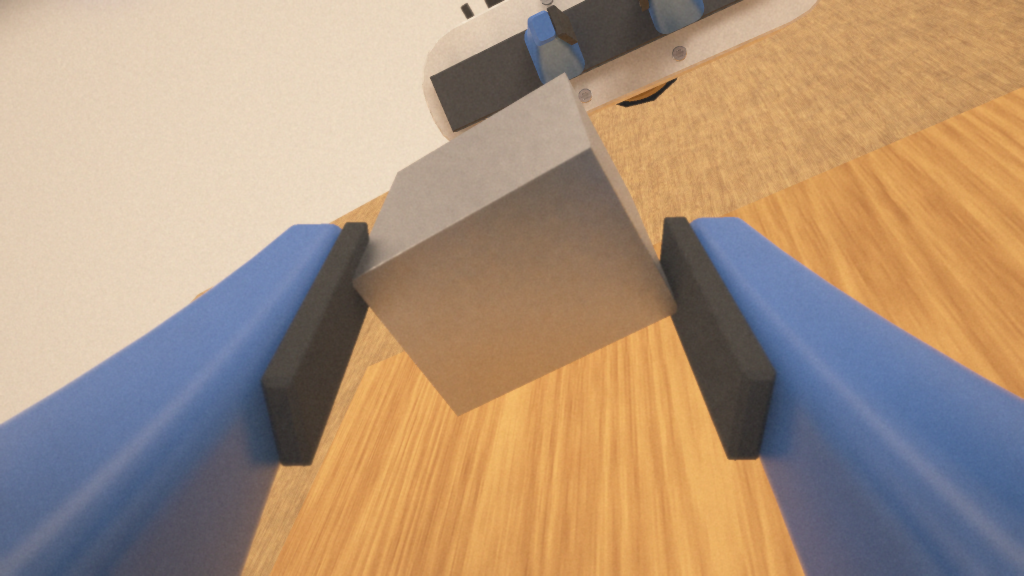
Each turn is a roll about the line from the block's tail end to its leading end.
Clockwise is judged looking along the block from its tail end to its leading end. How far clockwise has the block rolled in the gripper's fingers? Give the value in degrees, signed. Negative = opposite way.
-30
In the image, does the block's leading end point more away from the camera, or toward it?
Away
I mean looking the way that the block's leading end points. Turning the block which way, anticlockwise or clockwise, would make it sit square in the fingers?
Clockwise
